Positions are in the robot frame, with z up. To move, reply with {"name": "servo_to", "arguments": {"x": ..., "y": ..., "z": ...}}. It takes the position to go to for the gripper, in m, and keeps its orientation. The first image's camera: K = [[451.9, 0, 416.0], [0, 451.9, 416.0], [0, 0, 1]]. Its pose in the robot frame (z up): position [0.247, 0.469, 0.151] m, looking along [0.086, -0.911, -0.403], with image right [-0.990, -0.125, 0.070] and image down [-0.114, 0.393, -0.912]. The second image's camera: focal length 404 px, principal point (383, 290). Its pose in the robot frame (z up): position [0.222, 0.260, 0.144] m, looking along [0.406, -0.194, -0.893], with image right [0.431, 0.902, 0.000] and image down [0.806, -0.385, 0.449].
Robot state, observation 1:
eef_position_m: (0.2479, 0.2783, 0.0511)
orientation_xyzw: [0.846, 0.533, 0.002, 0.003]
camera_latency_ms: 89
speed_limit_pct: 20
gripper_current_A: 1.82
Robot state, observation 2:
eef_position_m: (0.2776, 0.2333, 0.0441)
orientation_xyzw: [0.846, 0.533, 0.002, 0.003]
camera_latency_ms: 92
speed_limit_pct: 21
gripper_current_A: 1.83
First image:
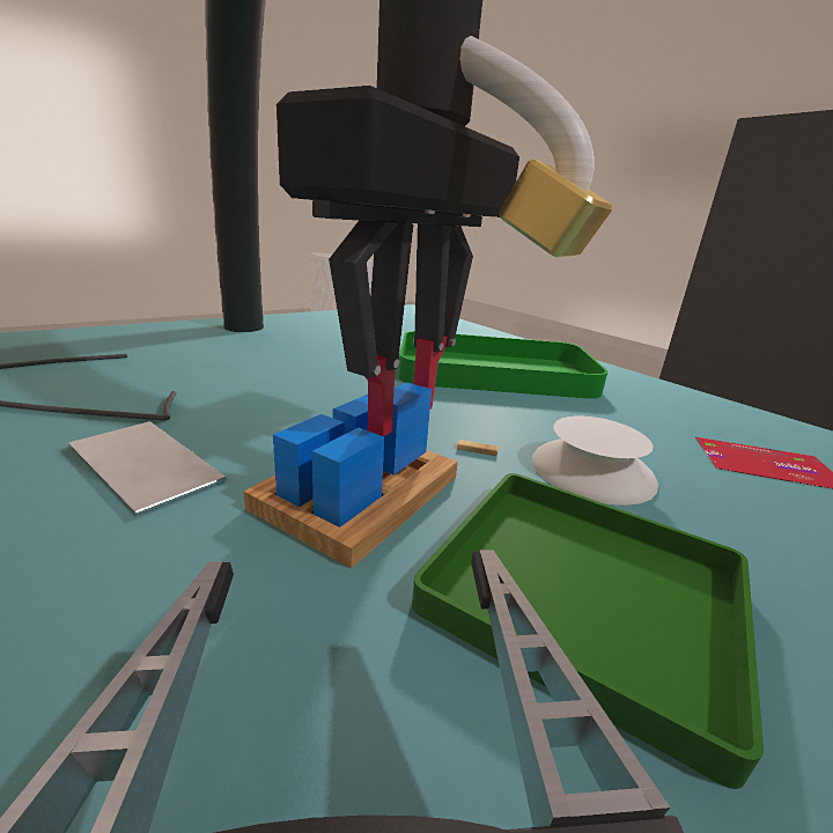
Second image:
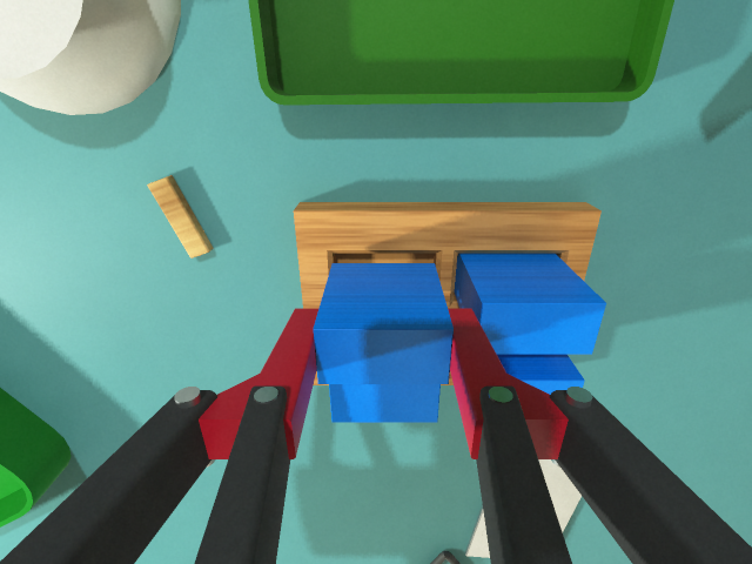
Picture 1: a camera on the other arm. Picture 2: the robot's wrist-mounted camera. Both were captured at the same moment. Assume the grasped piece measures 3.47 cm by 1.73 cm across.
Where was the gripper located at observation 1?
(0.2479, 0.2783, 0.0511)
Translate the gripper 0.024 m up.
{"name": "servo_to", "arguments": {"x": 0.2776, "y": 0.2333, "z": 0.0681}}
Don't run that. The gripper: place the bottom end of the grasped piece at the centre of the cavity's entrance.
{"name": "servo_to", "arguments": {"x": 0.2782, "y": 0.2335, "z": 0.0383}}
